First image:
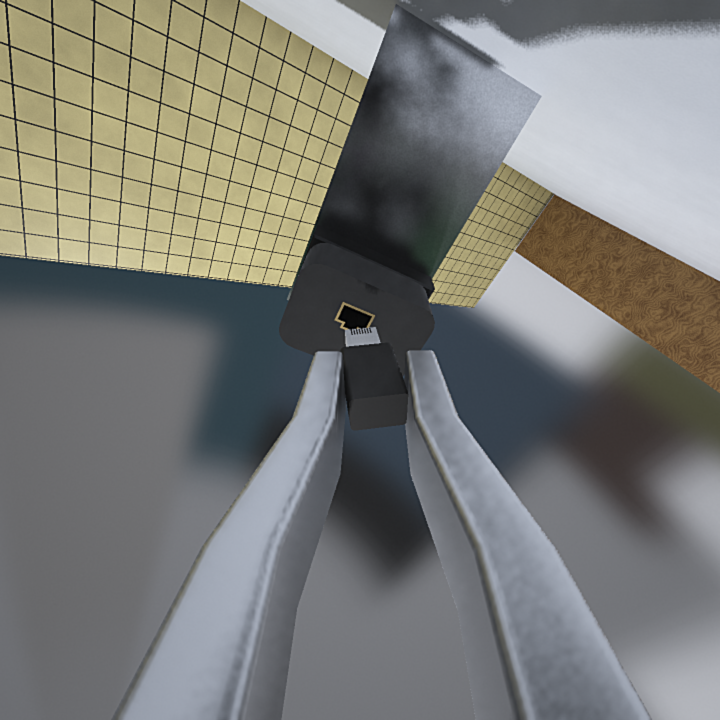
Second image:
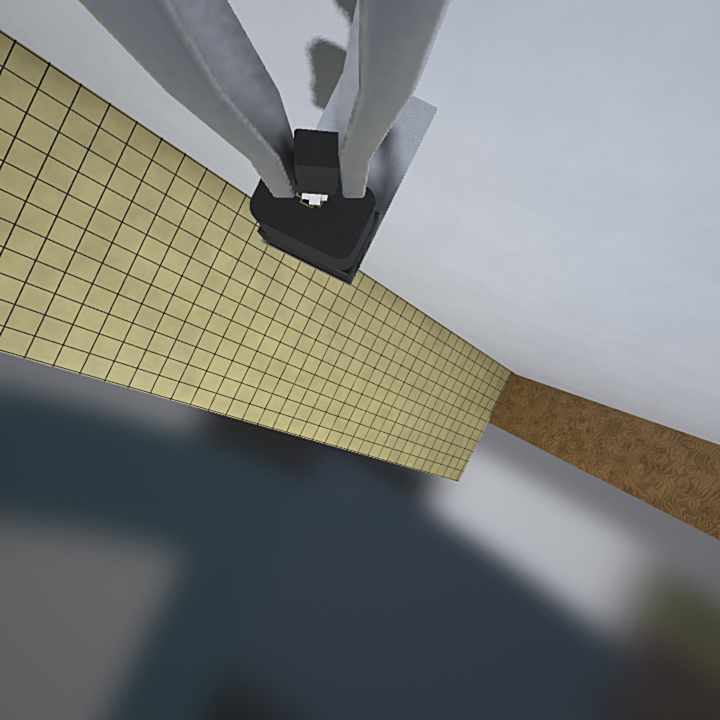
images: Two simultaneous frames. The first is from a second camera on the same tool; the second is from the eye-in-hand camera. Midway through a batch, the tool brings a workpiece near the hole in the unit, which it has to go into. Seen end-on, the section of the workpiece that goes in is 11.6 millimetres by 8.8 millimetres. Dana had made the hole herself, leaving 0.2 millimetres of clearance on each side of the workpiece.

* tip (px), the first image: [360, 335]
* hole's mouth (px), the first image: [354, 317]
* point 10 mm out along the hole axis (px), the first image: [353, 330]
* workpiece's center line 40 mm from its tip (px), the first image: [378, 409]
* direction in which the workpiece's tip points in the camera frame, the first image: [-0.13, -0.60, 0.79]
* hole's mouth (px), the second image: [311, 193]
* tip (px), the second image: [314, 192]
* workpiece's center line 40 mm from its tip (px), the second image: [318, 150]
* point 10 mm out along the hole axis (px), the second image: [309, 184]
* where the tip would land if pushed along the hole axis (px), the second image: [316, 200]
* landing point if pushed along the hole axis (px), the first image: [360, 324]

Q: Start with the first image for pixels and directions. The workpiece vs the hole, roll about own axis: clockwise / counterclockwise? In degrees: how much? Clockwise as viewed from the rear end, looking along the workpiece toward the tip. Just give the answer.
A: counterclockwise, 26.1°

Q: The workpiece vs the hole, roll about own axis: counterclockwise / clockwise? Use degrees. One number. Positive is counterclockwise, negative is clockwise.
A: 26.1

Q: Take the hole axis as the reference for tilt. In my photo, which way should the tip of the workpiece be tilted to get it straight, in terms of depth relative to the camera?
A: Away from the camera

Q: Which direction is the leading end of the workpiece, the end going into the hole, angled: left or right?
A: left

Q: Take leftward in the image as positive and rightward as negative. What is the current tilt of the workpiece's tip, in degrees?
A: 9.2°

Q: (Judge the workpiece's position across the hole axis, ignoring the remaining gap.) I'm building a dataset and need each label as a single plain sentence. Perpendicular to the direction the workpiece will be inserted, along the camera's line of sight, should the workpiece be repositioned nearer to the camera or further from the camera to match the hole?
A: It should be repositioned nearer to the camera.

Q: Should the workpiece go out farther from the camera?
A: No

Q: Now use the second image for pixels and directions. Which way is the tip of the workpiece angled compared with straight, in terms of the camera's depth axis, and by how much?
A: Away from the camera, 5.1°

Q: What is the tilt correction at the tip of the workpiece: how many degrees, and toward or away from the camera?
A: 5.1° toward the camera
